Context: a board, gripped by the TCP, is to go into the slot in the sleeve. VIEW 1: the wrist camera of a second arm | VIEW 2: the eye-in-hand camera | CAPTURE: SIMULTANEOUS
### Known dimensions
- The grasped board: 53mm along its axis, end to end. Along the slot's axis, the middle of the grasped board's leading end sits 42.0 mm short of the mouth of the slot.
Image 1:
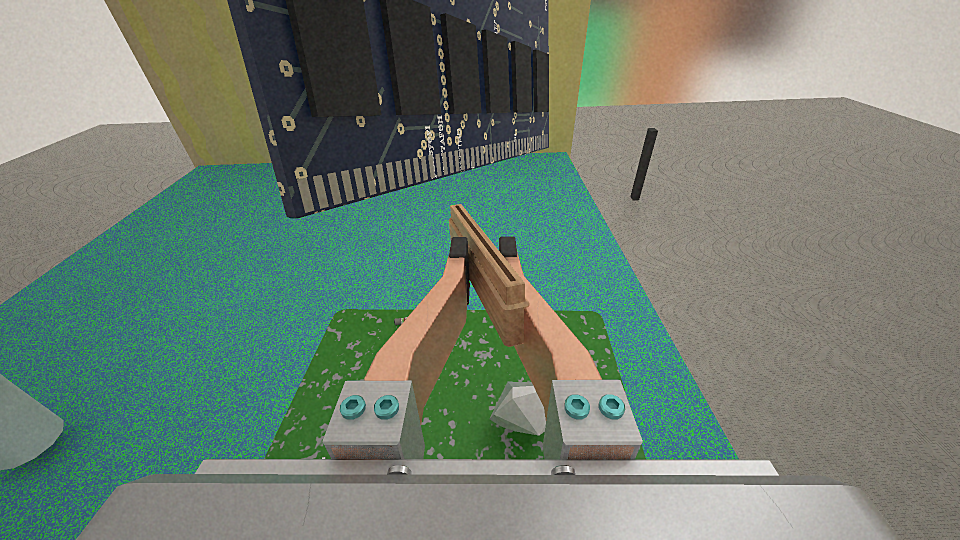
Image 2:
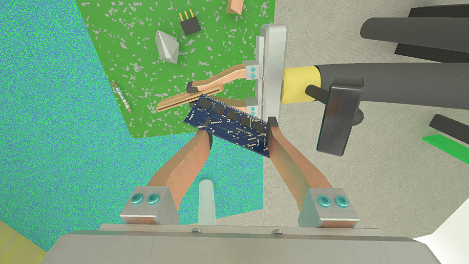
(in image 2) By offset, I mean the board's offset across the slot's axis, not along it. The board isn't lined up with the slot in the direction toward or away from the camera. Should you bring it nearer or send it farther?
Farther
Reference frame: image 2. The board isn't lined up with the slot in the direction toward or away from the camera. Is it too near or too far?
Too near
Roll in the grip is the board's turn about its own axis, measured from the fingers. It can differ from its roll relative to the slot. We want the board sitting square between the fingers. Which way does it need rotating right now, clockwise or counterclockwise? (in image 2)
It needs rotating counterclockwise, by 24°.
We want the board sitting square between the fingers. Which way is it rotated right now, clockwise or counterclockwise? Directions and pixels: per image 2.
Right now it's rotated clockwise, by 24°.
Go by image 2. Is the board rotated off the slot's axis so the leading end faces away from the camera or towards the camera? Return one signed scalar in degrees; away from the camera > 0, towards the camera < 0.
-3
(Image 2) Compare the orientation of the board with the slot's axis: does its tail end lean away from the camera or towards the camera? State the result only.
away
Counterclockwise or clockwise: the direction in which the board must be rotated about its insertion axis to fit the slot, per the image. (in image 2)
counterclockwise
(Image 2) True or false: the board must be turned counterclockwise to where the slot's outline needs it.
True
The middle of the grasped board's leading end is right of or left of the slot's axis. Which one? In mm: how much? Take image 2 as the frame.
61.8 mm right
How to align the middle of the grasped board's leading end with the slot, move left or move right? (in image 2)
left
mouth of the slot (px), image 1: (477, 234)
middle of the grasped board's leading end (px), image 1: (479, 166)
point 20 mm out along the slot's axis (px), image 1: (474, 187)
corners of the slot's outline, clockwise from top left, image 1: (455, 206), (458, 206), (514, 278), (508, 279)
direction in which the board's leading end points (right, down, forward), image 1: [0.07, 0.93, 0.37]
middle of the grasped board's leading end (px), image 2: (240, 111)
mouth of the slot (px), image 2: (187, 100)
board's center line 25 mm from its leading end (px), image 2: (238, 124)
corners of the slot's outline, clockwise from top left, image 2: (159, 108), (217, 89), (218, 90), (160, 110)
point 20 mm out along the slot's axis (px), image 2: (183, 107)
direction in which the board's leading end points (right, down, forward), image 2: [0.13, -0.59, 0.80]
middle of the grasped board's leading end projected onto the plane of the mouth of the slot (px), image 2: (240, 95)
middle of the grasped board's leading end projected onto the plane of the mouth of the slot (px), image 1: (489, 331)
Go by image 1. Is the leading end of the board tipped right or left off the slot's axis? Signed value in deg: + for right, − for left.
1
